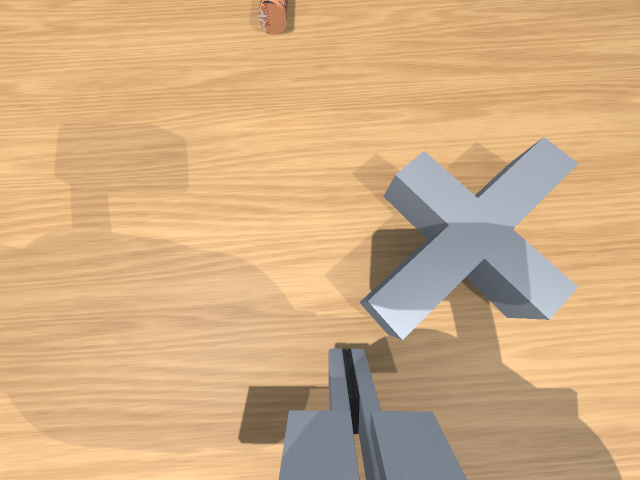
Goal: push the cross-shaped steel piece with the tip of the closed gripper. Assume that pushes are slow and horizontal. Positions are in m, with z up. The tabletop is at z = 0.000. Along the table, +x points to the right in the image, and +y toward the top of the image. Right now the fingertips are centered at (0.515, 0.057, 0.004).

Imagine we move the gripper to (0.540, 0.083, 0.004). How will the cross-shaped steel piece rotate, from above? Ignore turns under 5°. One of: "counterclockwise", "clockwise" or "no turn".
no turn

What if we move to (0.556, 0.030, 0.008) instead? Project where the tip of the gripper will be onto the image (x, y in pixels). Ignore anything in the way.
(467, 449)

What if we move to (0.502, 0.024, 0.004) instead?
(313, 461)

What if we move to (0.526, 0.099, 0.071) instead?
(434, 188)
